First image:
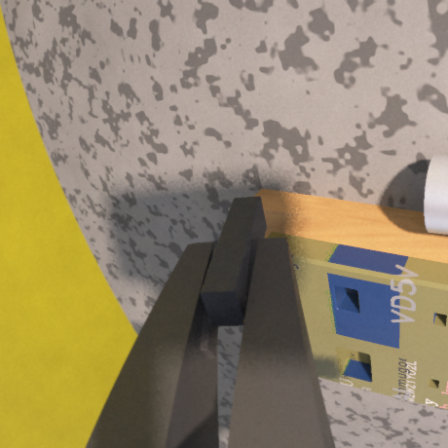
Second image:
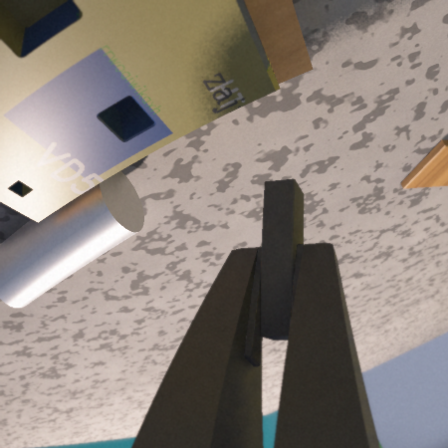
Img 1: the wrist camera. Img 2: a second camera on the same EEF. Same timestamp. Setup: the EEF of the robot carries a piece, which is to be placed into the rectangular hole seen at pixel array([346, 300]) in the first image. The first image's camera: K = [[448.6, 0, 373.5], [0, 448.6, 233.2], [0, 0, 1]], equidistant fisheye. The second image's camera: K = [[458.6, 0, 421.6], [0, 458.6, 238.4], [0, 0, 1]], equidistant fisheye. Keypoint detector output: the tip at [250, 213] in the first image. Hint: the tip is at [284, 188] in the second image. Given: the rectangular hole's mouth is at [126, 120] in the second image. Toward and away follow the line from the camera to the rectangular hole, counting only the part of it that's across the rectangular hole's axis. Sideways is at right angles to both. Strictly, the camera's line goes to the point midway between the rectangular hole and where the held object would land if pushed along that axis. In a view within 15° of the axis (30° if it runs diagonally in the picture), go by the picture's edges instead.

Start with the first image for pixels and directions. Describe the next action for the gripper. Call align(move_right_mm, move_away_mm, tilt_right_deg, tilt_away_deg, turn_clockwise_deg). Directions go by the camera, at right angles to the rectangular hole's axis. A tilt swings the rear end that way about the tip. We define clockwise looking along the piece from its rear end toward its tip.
align(40.2, 19.8, -18, 13, 0)
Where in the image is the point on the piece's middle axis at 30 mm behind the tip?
[230, 283]
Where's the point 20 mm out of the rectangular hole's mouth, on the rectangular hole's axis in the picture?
[323, 343]
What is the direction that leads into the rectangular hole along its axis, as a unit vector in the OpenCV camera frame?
[0.32, -0.58, 0.75]
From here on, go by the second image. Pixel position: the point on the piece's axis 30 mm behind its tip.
[282, 302]
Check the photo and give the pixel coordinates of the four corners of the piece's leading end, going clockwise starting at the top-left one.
[264, 181], [294, 178], [304, 195], [276, 197]
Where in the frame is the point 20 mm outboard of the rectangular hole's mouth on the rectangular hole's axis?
[139, 198]
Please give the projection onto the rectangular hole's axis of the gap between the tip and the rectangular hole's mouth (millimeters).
10.5 mm
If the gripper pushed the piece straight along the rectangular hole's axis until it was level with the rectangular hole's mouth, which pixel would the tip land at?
[273, 157]
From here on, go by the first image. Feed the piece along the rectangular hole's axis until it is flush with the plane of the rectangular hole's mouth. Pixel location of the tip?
[267, 194]
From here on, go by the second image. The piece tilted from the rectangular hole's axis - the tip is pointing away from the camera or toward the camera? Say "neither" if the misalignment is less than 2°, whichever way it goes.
toward
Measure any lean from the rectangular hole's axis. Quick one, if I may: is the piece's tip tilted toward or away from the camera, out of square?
Toward
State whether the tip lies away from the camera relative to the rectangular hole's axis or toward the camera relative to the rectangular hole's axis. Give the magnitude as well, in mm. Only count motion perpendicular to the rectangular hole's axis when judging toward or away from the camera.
away, 31.7 mm
